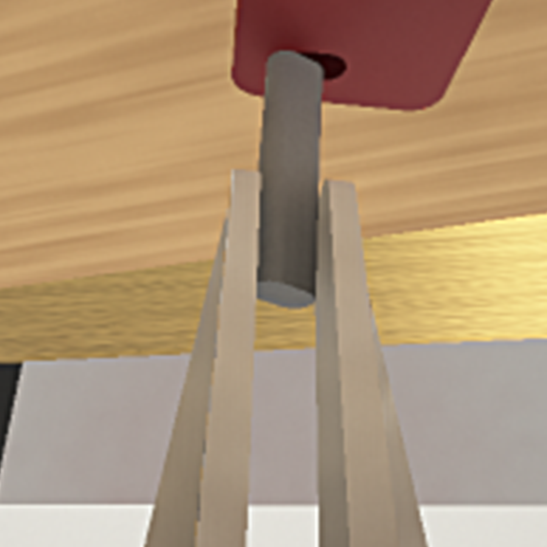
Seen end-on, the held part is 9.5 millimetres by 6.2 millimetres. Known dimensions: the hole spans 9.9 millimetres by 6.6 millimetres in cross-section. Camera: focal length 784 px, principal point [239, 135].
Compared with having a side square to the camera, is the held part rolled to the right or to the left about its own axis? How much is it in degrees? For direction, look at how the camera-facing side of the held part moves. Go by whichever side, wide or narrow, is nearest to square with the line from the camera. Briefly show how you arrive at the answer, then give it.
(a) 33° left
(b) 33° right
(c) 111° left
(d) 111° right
Across its tip, its midline runs from [270, 56] to [318, 79]
Square to the camera, that would run from [265, 66] to [324, 69]
So it's rolled about 33° to the right
=> b
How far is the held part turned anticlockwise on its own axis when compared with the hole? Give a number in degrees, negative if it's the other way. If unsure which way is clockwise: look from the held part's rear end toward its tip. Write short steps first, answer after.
Across its tip, its midline runs from [270, 56] to [318, 79]
Matched to the hole, that would run from [266, 64] to [323, 71]
So it's rolled about 26° clockwise
=> -26
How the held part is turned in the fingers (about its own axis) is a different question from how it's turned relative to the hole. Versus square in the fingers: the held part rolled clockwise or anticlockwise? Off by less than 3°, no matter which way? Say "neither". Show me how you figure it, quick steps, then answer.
Across its tip, its midline runs from [270, 56] to [318, 79]
Square in the fingers, that would run from [266, 64] to [323, 71]
So it's rolled about 26° clockwise
=> Clockwise
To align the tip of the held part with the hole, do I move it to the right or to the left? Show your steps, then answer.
Tip at [294, 68], hole at [315, 66]
Gap along the axis ≈ 0.3 mm
Pushed straight in, it lands at [294, 66]
Its miss has a component of 20.8 px to the left
Scale that way ≈ 6.26 px/mm
Offset = 20.8 / 6.26 = 3.3 mm
=> Right
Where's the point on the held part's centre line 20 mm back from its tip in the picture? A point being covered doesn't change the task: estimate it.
[288, 172]
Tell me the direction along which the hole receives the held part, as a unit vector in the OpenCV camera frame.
[0.05, -0.82, 0.58]
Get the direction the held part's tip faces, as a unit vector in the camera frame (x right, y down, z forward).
[0.09, -0.81, 0.58]
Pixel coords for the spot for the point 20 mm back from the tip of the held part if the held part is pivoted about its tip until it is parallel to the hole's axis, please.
[293, 173]
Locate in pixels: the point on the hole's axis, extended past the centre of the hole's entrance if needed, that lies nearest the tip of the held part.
[315, 68]
